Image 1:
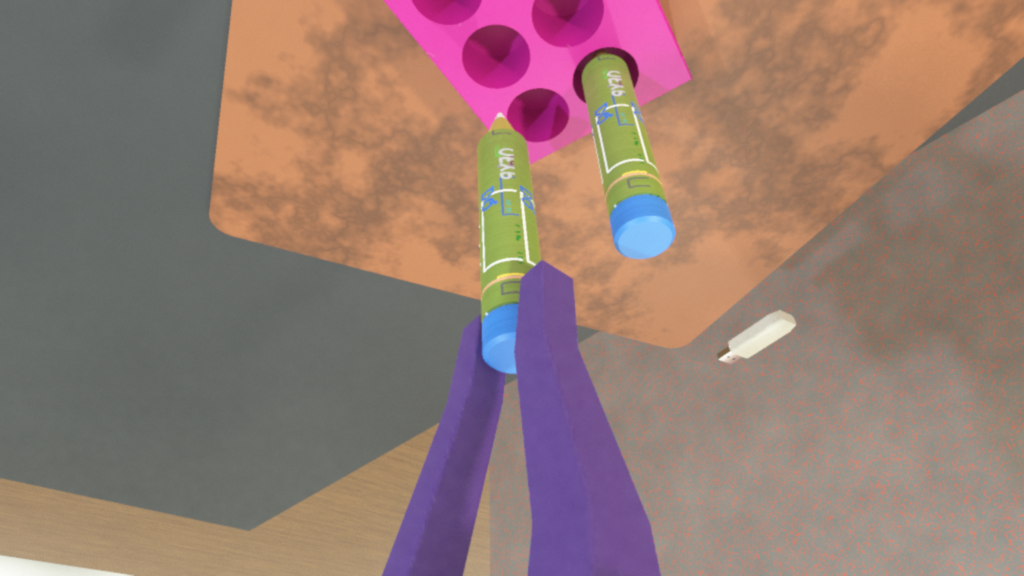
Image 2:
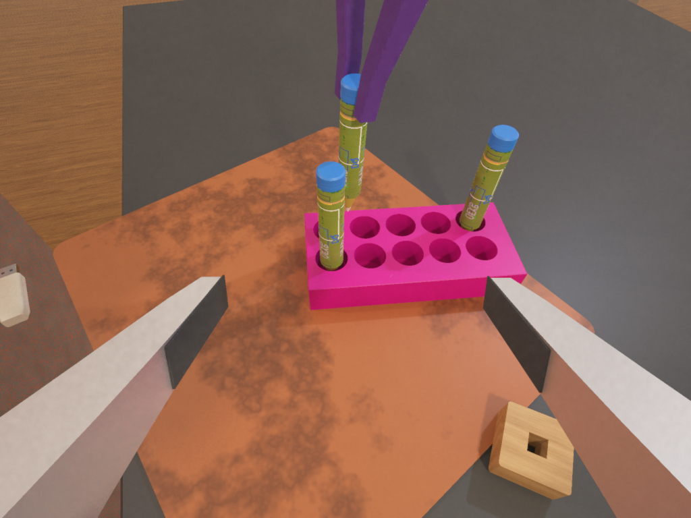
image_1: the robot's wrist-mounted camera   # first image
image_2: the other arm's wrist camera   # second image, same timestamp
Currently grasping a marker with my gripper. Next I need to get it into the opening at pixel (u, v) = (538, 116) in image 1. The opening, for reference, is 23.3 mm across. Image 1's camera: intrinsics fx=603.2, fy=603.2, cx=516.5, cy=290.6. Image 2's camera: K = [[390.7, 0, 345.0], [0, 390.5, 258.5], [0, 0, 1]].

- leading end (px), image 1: [499, 114]
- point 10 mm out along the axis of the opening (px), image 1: [539, 132]
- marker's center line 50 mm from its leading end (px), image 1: [507, 210]
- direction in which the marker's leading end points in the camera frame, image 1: [-0.06, -0.75, 0.66]
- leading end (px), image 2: [347, 210]
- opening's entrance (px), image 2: [328, 229]
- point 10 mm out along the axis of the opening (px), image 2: [328, 220]
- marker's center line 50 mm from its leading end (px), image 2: [351, 157]
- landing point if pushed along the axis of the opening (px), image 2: [347, 221]
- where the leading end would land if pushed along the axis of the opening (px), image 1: [499, 95]
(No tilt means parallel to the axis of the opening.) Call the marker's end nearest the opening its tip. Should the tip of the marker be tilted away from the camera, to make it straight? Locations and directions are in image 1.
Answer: No
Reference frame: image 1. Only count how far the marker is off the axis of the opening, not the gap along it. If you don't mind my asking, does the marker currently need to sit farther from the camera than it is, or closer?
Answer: farther
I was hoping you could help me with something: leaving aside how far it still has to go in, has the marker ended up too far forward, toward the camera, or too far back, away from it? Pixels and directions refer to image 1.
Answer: forward
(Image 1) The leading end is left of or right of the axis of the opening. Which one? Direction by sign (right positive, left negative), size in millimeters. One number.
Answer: -13.5
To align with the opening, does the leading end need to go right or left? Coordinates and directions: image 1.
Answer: right
